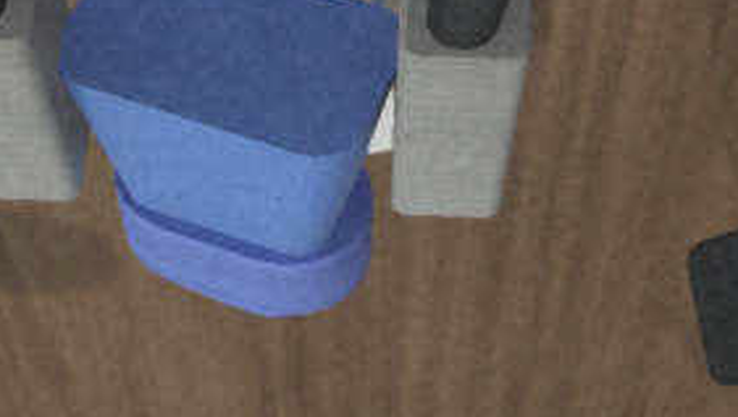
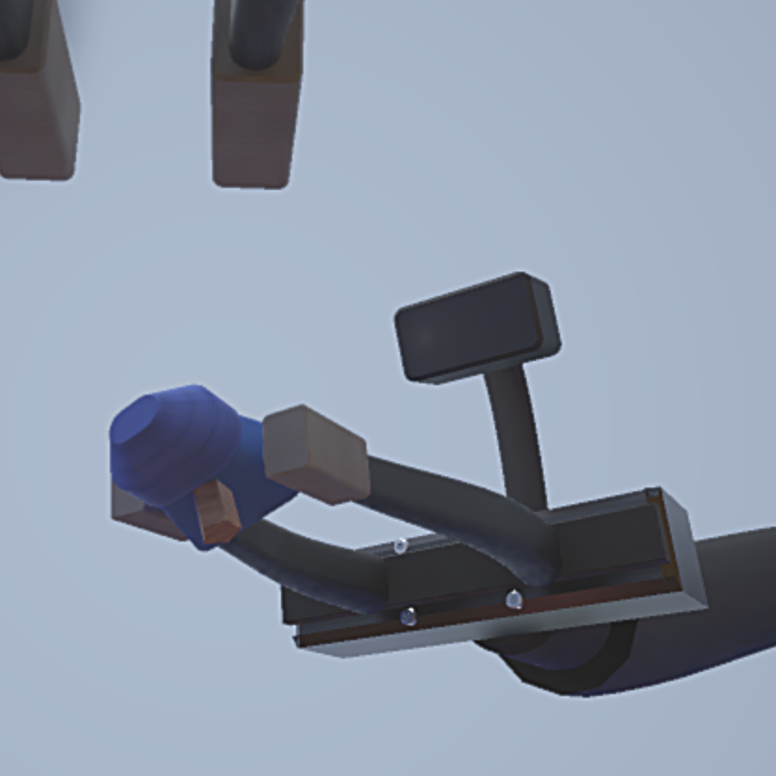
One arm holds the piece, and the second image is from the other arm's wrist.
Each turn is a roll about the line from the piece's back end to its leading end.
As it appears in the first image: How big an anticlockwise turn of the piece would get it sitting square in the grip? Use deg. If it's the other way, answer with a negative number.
19.3

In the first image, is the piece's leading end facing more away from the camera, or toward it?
Away

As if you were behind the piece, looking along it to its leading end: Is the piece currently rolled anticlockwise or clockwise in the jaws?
Clockwise
